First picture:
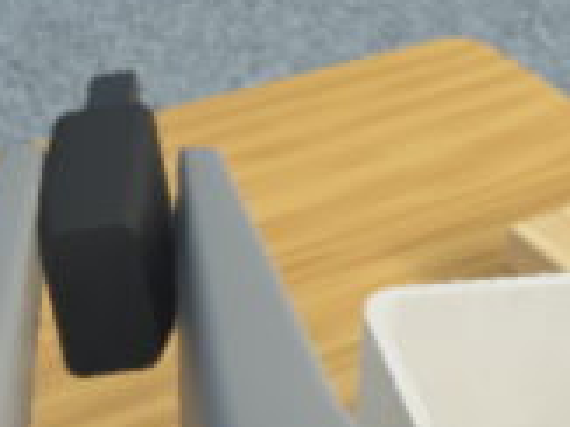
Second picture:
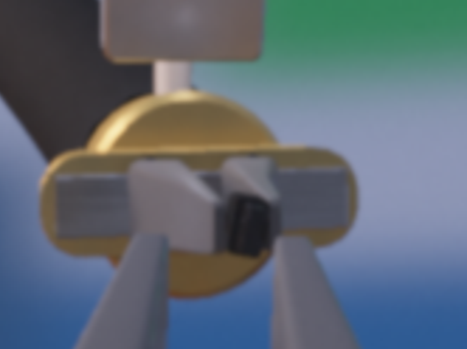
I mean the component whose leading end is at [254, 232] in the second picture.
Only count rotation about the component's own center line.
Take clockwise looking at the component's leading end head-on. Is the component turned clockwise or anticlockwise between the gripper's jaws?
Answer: clockwise
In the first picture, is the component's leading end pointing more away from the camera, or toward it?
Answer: away
